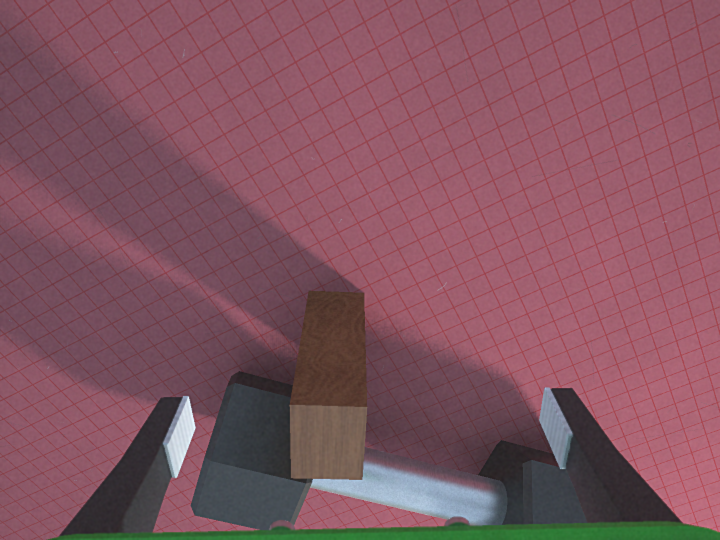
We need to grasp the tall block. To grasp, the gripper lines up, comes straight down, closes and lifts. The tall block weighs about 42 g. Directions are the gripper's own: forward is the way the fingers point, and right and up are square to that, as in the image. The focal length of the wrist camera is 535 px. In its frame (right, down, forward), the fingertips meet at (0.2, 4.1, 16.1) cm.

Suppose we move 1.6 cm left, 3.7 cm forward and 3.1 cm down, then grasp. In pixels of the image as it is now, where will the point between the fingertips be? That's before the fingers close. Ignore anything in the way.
(325, 406)

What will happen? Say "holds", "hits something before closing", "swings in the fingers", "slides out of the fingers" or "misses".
holds

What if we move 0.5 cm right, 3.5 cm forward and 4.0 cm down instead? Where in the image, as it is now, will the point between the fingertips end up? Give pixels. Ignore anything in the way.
(380, 425)

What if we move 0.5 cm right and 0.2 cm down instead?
(383, 411)

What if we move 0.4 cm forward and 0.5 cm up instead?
(366, 385)

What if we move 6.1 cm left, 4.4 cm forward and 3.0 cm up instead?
(187, 259)

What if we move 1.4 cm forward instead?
(365, 377)

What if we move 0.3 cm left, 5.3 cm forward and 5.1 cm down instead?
(358, 416)
